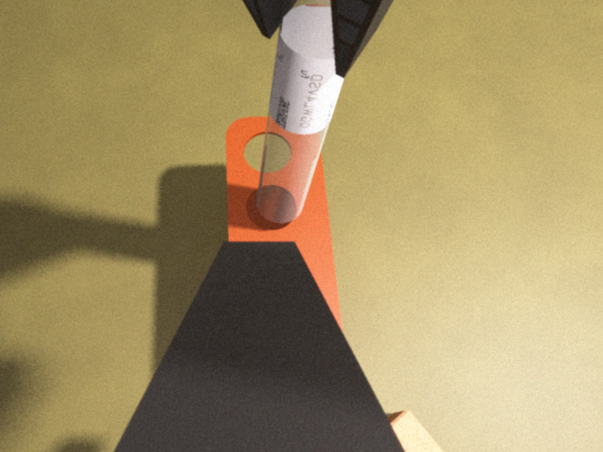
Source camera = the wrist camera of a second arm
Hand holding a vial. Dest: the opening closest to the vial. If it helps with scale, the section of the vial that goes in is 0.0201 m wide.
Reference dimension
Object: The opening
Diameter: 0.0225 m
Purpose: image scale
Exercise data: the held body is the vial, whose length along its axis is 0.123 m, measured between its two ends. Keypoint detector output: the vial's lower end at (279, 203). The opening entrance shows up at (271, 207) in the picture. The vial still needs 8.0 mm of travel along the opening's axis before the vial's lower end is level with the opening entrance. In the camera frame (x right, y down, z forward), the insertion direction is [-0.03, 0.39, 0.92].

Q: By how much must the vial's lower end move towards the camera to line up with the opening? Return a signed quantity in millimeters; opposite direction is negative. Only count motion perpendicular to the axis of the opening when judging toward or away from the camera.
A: -2

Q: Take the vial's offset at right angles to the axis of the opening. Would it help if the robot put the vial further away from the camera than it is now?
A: Yes

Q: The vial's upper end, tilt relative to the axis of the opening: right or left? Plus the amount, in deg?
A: Right, 3°

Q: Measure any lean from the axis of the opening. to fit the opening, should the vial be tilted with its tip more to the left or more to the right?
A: right
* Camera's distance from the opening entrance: 21.9 cm
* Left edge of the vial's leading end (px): (258, 200)
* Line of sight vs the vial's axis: 30°
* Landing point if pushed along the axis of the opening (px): (278, 211)
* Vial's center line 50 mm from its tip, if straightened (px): (287, 136)

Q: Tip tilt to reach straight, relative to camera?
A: 3° away from the camera.

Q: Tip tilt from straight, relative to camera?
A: 3° toward the camera.
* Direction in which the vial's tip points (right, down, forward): [-0.09, 0.44, 0.89]
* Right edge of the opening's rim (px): (296, 209)
